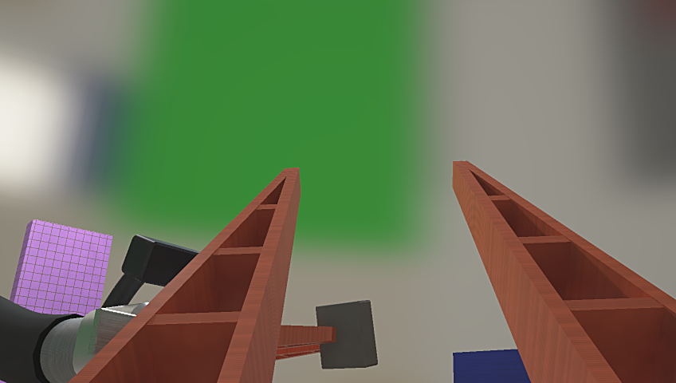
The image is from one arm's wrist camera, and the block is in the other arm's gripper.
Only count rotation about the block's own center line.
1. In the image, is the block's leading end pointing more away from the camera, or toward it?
toward

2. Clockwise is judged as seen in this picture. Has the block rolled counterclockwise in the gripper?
yes

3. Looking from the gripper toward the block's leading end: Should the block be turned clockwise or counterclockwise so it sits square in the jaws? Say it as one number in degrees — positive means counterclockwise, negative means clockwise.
14

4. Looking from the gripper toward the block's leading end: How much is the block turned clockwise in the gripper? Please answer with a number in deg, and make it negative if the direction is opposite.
14
